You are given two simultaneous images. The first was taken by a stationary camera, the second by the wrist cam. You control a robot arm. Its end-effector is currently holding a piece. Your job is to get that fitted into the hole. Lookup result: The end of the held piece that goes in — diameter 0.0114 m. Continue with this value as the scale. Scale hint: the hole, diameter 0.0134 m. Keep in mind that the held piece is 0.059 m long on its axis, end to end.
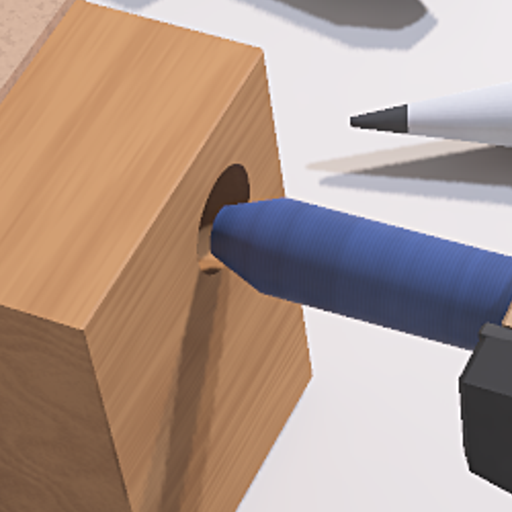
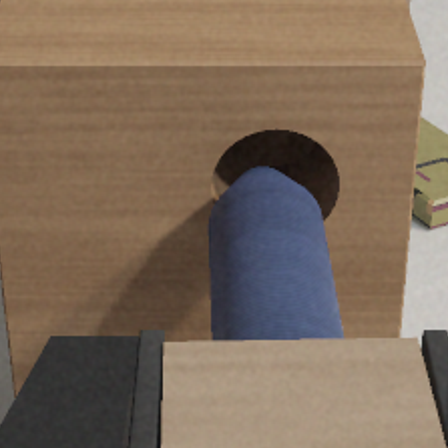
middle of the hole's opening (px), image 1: (223, 219)
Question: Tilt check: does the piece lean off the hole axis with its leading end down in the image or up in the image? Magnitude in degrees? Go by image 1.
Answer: down, 1.1°
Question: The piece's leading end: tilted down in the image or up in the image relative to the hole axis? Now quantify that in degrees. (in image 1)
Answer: down, 1.1°
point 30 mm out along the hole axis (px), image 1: (462, 288)
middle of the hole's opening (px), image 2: (275, 187)
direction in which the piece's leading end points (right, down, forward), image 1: [-0.93, -0.26, 0.27]
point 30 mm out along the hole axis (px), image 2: (286, 360)
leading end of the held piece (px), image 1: (220, 231)
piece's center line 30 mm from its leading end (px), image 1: (463, 296)
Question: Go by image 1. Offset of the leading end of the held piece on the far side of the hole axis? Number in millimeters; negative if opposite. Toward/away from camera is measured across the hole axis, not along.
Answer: -0.5
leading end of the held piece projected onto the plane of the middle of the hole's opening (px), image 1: (219, 230)
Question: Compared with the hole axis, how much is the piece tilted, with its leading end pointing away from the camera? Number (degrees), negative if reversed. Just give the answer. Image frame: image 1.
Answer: -1.3
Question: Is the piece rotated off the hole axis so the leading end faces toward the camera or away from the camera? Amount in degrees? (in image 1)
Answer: toward, 1.3°
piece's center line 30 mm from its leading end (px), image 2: (280, 368)
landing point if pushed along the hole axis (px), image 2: (261, 191)
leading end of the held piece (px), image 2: (262, 192)
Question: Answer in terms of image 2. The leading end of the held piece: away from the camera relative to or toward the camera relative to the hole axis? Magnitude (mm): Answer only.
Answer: away, 0.4 mm
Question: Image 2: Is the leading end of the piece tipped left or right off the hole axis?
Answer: left
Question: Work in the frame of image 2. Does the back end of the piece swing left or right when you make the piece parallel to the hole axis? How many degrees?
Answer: left, 1.7°
